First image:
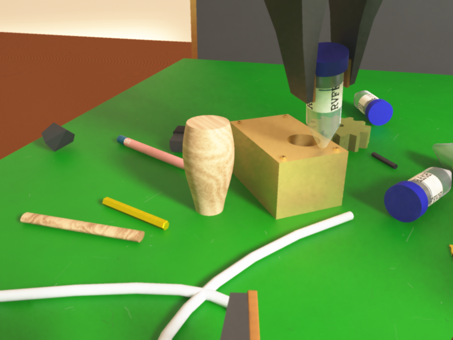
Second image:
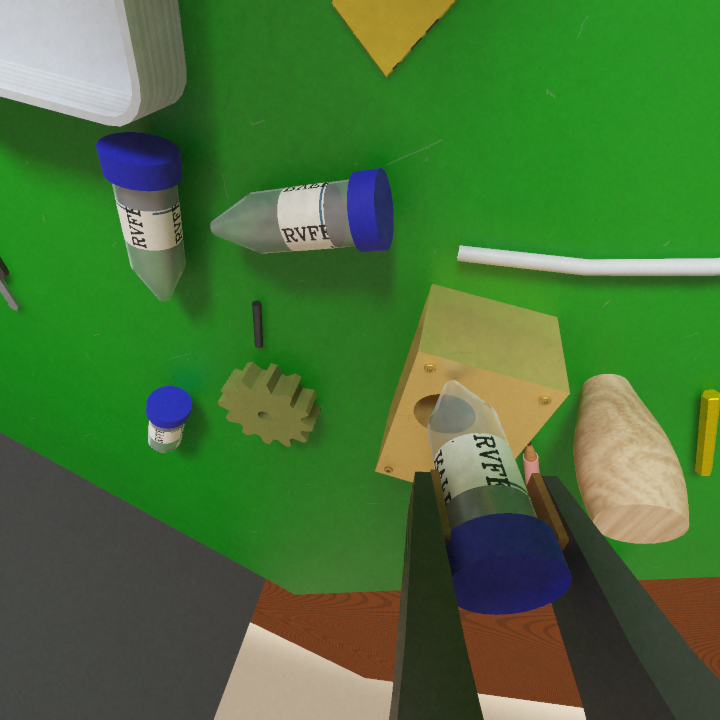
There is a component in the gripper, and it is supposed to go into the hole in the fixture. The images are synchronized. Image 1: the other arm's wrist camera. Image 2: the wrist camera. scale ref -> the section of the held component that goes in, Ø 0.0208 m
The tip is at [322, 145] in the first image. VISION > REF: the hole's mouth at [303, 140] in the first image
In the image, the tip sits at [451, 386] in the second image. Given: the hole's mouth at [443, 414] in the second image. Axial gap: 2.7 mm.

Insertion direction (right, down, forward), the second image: [0.23, -0.68, 0.69]
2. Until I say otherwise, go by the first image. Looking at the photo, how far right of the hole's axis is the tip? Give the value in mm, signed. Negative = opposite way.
12.5
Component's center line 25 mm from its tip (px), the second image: [467, 441]
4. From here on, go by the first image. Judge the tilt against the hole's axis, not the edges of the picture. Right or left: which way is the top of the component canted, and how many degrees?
Left, 3 degrees
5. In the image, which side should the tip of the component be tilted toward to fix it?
Left
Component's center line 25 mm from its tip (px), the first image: [323, 112]
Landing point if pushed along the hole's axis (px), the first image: [322, 149]
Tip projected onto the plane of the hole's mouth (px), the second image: [452, 380]
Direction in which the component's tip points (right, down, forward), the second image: [0.01, -0.58, 0.82]
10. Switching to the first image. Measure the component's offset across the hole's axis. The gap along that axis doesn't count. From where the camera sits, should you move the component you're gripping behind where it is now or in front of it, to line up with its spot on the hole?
Behind
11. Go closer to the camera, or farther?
Farther.
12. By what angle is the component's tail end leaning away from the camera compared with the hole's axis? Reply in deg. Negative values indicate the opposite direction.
-16
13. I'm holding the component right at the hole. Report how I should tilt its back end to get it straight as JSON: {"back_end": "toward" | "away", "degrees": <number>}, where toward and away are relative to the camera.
{"back_end": "away", "degrees": 16}
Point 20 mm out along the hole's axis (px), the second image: [438, 460]
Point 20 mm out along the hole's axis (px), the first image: [305, 111]
